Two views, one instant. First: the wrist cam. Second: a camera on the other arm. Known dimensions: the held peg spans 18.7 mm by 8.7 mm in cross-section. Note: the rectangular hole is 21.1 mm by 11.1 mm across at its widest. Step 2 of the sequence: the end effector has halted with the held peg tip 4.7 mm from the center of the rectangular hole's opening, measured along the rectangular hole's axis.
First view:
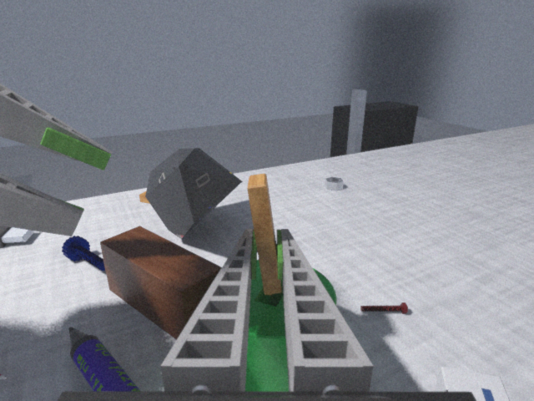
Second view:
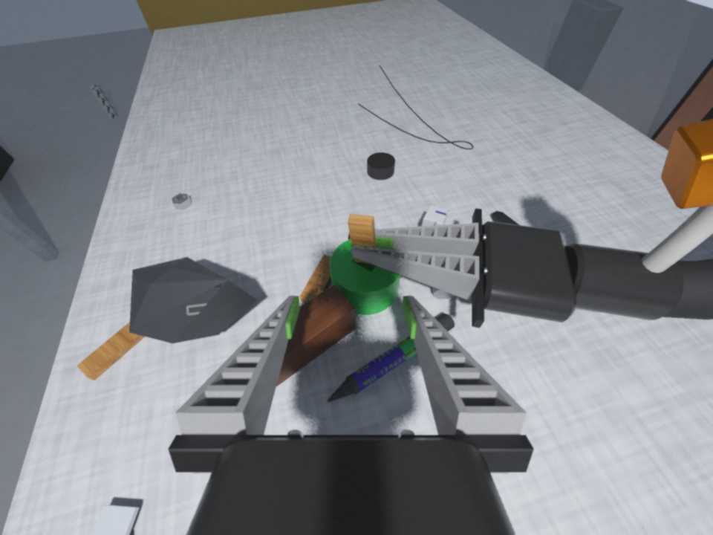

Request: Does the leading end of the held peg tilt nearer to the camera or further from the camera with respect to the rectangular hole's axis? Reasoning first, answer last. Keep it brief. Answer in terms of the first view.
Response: If it were straight, the held peg would be seen about 54° from end-on
It's seen about 57° from end-on
Its top leans 57 - 54 = 3° further from the camera, so its leading end points nearer to the camera
Final answer: Nearer
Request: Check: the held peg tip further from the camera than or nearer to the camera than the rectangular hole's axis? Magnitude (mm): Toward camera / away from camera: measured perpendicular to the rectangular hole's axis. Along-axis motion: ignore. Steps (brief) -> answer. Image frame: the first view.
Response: The first view: leading end at (273, 284), rectangular hole at (273, 290)
The second view: leading end at (366, 259), rectangular hole at (365, 262)
Let g be the gap along the axis, d the offset away from the first view's camera, and s the offset to the right in the first view
s ≈ -0.3 mm
In the first view it looks 3.2 mm out along the axis: 0.8 g + 0.6 d = 3.2
In the second view it looks 0.8 mm across the axis (right is positive): -0.98 d + 0.22 s = 0.8
Solving: g = 4.7 mm, d = -0.9 mm
Final answer: 0.9 mm nearer
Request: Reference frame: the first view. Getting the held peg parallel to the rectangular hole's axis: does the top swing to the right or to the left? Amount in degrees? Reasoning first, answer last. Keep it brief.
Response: Leading end at (273, 284)
50 mm back along its center line: (259, 196)
If it were straight, that would be at (273, 197)
The difference has a component of 14.4 px to the left
At about 2.09 px/mm, that's 14.4 / 2.09 = 6.9 mm
Its top leans asin(6.9 / 50) = 8° that way, so its leading end points to the right
Final answer: 8 degrees right
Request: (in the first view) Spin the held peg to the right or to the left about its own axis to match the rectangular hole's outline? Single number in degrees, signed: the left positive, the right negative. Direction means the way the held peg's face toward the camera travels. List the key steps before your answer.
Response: Across its leading end, its midline runs from (266, 285) to (279, 283)
Matched to the rectangular hole, that would run from (267, 283) to (279, 285)
So it's rolled about 22° to the right
Final answer: 22
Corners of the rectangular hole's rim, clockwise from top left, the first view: (270, 277), (289, 282), (276, 305), (256, 300)
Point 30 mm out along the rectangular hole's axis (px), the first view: (274, 241)
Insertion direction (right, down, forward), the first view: [0.00, 0.92, 0.39]
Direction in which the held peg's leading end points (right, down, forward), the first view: [0.14, 0.93, 0.35]
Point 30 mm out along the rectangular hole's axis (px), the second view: (365, 240)
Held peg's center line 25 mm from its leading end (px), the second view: (364, 243)
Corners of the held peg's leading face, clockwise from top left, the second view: (357, 254), (375, 257), (374, 263), (356, 261)
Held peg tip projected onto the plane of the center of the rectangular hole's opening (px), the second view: (366, 262)
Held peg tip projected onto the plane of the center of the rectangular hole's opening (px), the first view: (273, 291)
